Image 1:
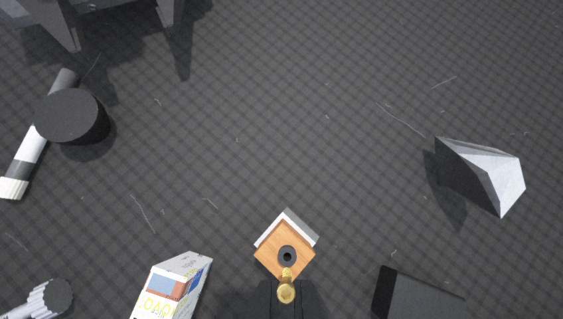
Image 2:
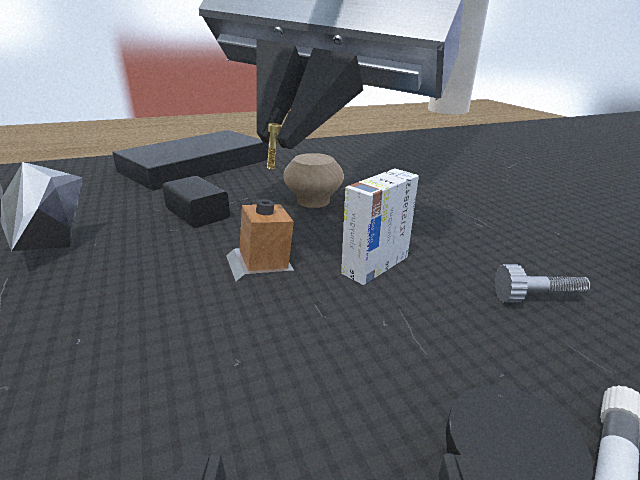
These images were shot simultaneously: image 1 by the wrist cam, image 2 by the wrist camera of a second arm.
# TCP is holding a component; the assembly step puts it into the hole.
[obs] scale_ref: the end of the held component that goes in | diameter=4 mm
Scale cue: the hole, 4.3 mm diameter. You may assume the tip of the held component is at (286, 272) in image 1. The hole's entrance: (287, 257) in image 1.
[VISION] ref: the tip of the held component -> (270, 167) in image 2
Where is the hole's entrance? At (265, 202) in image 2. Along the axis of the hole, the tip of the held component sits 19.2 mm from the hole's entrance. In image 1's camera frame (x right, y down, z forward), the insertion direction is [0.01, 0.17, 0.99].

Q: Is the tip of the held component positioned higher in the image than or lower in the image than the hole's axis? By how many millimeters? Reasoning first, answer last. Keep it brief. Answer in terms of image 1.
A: Leading end at (286, 272), hole at (287, 257)
Gap along the axis ≈ 19.2 mm
Pushed straight in, it lands at (286, 259)
Its miss has a component of 3.0 px toward the bottom of the picture
Scale that way ≈ 2.09 px/mm
Offset = 3.0 / 2.09 = 1.4 mm
Answer: 1.4 mm lower
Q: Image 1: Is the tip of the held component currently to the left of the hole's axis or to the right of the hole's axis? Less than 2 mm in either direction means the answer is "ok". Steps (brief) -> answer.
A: Leading end at (286, 272), hole at (287, 257)
Gap along the axis ≈ 19.2 mm
Pushed straight in, it lands at (286, 259)
Its miss has a component of 0.9 px left
Scale that way ≈ 1.98 px/mm
Offset = 0.9 / 1.98 = 0.5 mm
Answer: ok
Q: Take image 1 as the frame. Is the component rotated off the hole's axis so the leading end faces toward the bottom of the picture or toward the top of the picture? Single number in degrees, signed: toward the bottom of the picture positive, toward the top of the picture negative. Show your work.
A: Leading end at (286, 272)
20 mm back along its center line: (286, 291)
If it were straight, that would be at (286, 291)
The difference has a component of 0.1 px toward the bottom of the picture
At about 3.2 px/mm, that's 0.1 / 3.2 = 0.0 mm
Its tail end leans asin(0.0 / 20) = 0° that way
Answer: 0
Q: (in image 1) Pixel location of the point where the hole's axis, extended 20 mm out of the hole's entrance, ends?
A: (287, 269)
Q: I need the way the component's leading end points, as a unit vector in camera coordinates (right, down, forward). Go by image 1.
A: [0.03, 0.16, 0.99]
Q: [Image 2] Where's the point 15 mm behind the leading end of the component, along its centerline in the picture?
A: (273, 139)
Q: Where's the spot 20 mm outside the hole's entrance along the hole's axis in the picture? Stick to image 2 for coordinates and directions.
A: (268, 166)
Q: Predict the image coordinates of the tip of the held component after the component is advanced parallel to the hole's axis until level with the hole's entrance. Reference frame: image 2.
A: (267, 202)
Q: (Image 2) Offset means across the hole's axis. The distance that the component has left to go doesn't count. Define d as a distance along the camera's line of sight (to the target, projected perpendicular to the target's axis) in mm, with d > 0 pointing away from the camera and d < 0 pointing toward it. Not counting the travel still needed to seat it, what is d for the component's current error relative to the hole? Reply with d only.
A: 1.0
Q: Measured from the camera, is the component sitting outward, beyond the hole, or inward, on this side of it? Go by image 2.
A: Outward
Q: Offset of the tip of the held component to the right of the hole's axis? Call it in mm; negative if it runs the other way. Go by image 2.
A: 1.1
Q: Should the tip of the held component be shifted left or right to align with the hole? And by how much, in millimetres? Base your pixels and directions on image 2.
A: 1.1 mm left
